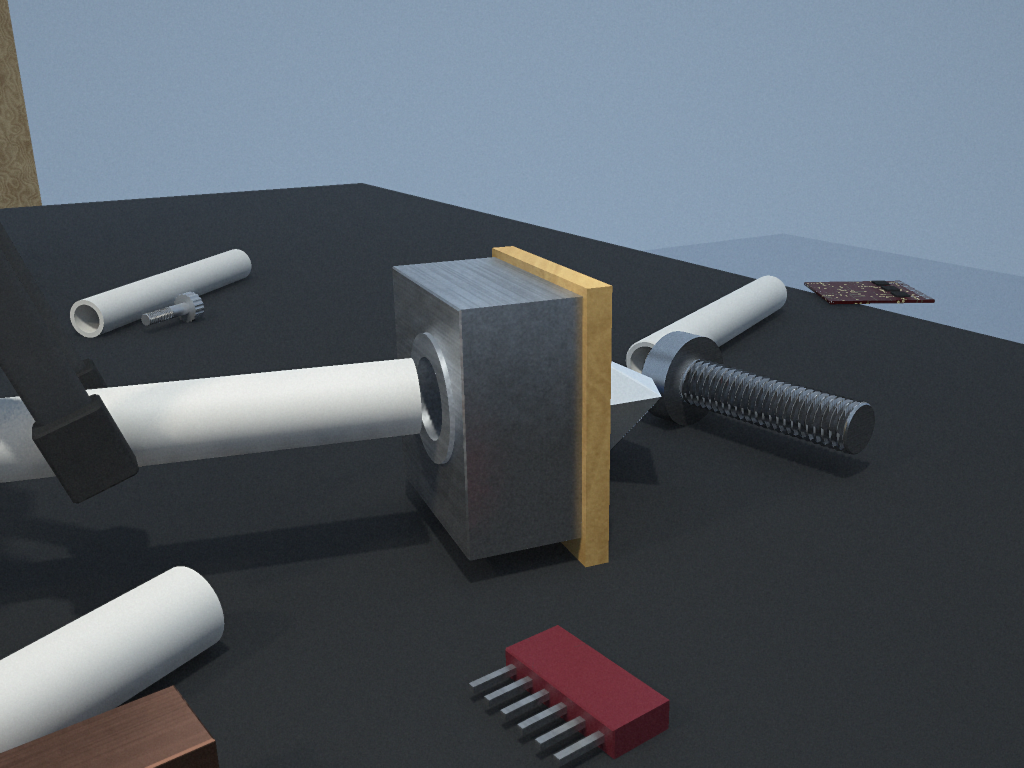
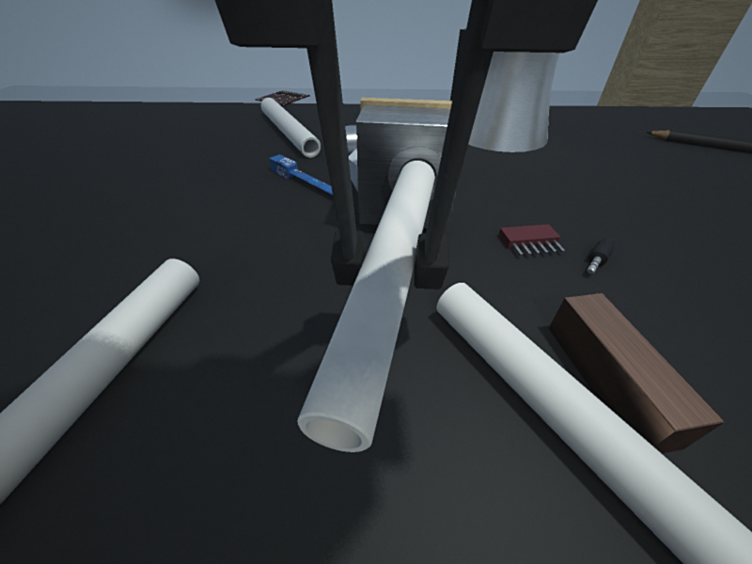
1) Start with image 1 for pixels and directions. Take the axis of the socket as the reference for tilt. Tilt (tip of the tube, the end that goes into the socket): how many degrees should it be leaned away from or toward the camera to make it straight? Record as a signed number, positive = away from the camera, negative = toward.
6°

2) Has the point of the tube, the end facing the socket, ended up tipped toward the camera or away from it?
Toward the camera

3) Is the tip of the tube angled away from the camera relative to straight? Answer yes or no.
no

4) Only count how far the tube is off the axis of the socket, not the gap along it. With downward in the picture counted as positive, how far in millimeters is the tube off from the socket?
-1 mm

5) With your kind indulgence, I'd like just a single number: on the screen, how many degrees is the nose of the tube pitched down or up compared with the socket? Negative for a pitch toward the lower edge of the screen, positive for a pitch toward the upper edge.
-2°

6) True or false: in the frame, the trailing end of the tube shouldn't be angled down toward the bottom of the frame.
False

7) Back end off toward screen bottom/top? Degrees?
Toward screen top, 2°
